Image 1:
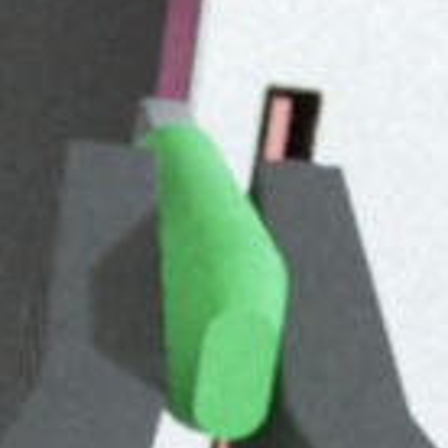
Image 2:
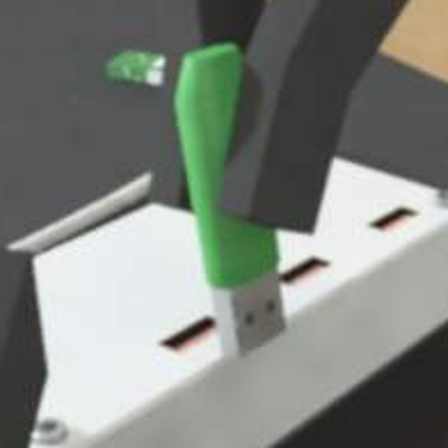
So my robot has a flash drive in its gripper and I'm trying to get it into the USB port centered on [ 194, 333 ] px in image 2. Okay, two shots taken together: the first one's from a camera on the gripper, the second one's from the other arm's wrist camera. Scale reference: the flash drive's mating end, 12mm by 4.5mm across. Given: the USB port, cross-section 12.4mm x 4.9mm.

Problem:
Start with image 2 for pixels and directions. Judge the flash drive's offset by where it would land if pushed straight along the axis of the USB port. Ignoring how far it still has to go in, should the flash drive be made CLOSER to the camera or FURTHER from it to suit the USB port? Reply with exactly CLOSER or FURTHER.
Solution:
FURTHER
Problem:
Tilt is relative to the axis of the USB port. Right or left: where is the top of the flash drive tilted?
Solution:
left
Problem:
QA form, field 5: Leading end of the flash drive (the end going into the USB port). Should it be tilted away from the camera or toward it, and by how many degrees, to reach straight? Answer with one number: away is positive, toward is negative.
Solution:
7°
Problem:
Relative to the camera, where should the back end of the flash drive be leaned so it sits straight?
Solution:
Toward the camera
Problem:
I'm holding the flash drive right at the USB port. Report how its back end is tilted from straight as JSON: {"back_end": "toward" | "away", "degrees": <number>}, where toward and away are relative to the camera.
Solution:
{"back_end": "away", "degrees": 7}
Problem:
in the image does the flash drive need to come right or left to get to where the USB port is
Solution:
left
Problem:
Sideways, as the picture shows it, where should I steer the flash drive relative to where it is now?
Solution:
Further left
